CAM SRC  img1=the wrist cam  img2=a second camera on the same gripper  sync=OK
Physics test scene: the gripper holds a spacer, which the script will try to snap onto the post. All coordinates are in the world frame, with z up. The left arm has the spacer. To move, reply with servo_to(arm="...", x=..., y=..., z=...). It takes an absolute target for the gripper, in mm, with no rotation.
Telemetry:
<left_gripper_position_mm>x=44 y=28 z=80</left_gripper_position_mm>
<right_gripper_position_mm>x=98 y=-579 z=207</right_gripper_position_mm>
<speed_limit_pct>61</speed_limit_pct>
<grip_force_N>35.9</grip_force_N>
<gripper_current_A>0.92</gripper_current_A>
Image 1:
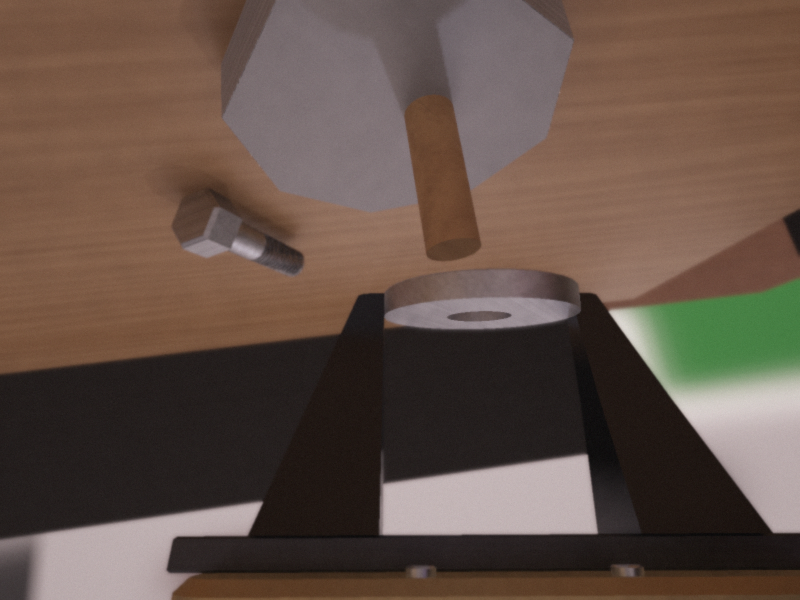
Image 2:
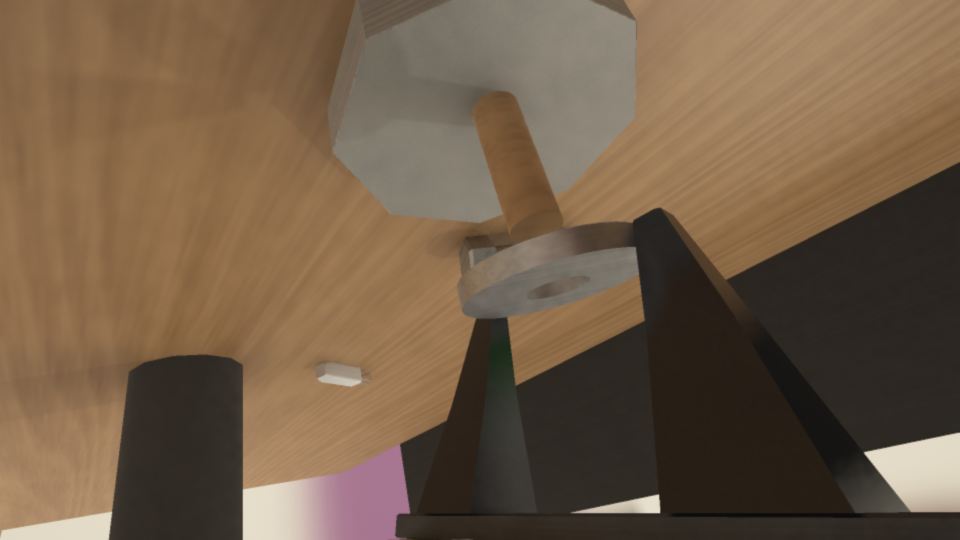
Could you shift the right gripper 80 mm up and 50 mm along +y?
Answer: servo_to(arm="right", x=98, y=-529, z=287)
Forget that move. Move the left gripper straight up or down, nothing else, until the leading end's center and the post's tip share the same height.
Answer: servo_to(arm="left", x=44, y=28, z=66)
